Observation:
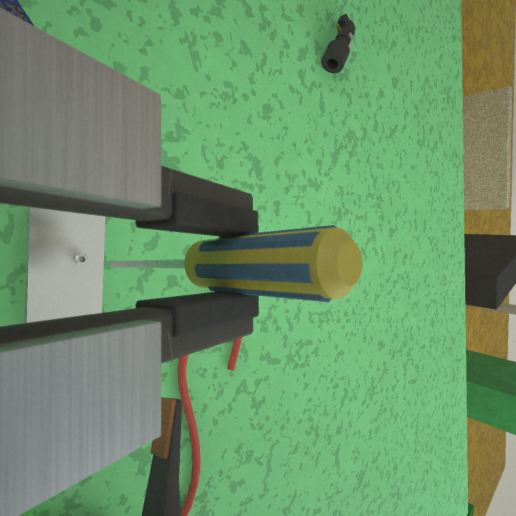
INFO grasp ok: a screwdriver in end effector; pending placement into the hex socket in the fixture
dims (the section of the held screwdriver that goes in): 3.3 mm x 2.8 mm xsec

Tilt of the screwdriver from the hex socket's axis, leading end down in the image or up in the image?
down

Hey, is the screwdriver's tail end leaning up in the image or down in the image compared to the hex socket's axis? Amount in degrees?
up, 5.6 deg

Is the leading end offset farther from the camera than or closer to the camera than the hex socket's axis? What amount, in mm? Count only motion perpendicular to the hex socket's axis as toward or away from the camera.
farther, 6.4 mm

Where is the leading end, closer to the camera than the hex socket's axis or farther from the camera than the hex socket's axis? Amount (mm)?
farther, 6.4 mm

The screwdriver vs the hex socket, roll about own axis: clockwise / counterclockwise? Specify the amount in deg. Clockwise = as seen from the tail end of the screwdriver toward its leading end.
Hard to tell from this view: probably between 2.0 deg clockwise and 37.0 deg counterclockwise. A closer look or another angle would help.
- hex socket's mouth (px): (82, 259)
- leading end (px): (113, 264)
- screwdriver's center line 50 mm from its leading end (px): (161, 264)
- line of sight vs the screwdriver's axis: 20.4 deg
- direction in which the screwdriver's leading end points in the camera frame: [-0.68, 0.01, 0.73]
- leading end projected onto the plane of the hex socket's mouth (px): (95, 259)
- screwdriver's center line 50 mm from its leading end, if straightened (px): (159, 276)
